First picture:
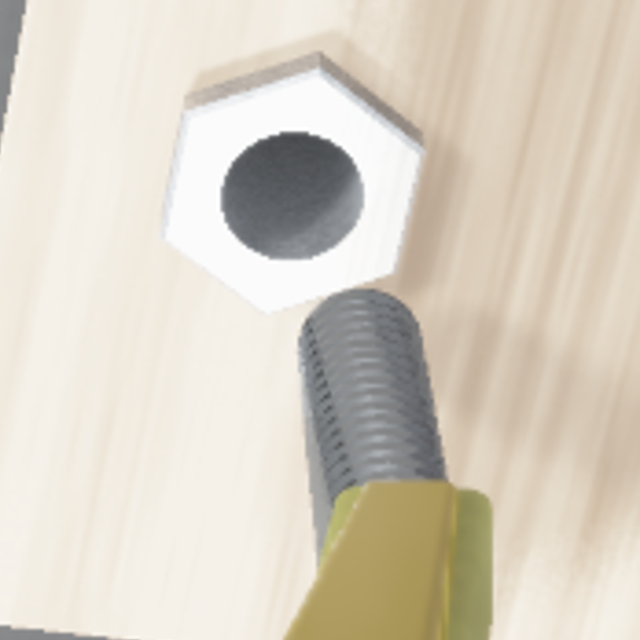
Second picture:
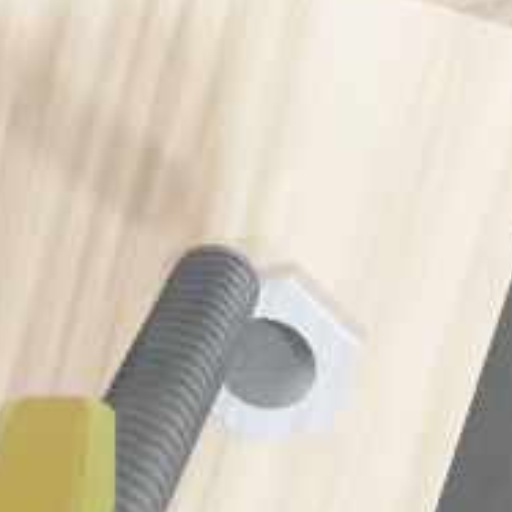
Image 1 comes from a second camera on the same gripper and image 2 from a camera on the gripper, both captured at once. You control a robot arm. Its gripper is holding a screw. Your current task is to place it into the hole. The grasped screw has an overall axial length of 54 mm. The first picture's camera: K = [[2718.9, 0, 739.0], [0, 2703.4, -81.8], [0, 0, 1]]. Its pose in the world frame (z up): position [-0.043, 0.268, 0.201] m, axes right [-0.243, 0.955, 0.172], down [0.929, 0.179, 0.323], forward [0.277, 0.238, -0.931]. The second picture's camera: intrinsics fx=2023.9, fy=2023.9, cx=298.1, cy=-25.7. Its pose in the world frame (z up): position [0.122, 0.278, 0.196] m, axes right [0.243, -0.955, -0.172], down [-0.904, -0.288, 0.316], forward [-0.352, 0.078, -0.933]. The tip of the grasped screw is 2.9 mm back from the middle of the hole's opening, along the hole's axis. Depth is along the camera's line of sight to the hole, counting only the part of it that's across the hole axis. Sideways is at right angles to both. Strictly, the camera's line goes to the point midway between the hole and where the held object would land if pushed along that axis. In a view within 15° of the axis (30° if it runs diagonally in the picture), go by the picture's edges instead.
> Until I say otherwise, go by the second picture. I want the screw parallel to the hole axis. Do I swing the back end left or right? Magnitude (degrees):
Right, 1.0°

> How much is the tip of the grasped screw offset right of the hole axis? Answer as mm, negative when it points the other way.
-7

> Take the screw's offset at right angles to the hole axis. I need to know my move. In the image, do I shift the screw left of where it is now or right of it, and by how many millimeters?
Right of it, 7 mm

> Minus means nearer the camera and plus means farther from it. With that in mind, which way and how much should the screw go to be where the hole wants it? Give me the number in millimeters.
+7 mm

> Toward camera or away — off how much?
7 mm toward the camera.
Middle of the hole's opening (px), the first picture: (292, 196)
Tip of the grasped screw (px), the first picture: (358, 340)
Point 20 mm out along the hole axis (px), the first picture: (299, 344)
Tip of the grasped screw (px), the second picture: (217, 283)
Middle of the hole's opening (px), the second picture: (265, 364)
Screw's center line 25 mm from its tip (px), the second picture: (138, 441)
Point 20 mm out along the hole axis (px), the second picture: (217, 490)
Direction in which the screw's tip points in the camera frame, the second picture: [0.19, -0.33, 0.92]
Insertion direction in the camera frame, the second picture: [0.17, -0.32, 0.93]
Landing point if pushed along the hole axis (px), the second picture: (224, 267)
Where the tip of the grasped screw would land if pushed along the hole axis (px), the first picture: (356, 320)
